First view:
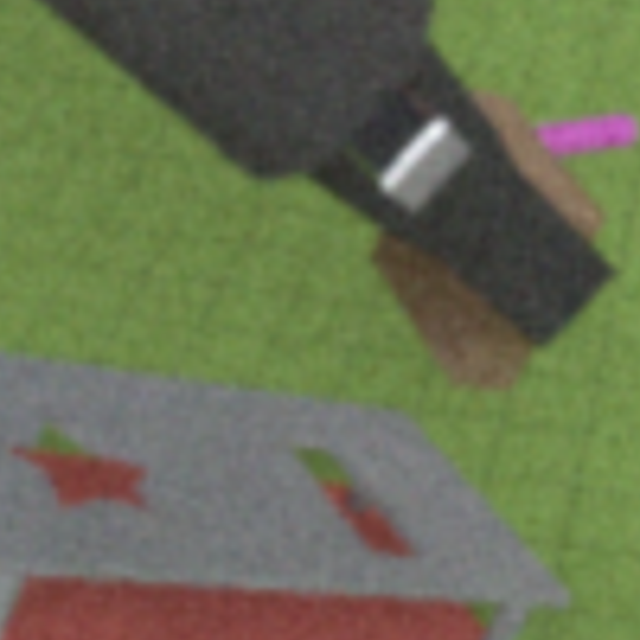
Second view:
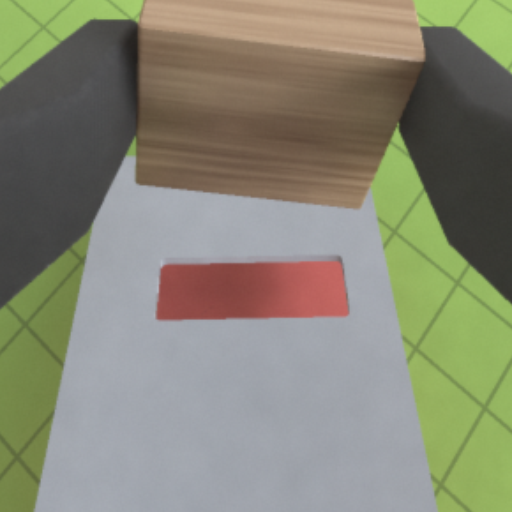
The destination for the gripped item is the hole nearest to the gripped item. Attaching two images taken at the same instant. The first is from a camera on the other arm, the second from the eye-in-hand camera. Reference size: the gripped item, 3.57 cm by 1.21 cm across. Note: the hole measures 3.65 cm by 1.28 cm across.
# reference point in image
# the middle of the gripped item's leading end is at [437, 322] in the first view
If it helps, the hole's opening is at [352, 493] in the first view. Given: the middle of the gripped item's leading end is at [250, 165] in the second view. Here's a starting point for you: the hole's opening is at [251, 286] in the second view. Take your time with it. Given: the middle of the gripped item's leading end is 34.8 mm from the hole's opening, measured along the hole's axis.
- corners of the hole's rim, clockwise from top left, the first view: [275, 432], [332, 439], [432, 558], [373, 553]
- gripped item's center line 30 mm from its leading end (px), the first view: [514, 172]
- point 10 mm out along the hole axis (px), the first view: [375, 445]
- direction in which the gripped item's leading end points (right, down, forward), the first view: [-0.39, 0.77, 0.51]
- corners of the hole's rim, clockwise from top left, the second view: [160, 258], [341, 254], [350, 316], [153, 320]
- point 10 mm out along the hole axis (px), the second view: [251, 255]
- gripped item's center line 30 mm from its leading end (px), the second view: [278, 34]
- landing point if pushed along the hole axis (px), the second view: [251, 286]
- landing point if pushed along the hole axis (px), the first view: [352, 493]
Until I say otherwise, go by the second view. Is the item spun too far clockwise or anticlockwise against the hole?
clockwise
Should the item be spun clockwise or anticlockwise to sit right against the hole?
anticlockwise
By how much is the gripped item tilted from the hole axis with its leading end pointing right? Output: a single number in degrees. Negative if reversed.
-8
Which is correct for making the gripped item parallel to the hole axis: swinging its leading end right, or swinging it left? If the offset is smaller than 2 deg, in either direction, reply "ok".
right
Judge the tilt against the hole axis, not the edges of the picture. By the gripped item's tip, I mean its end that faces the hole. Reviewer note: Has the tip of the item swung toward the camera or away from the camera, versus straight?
The tip has swung 6° away from the camera.
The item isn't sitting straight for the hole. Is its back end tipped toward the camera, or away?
Toward
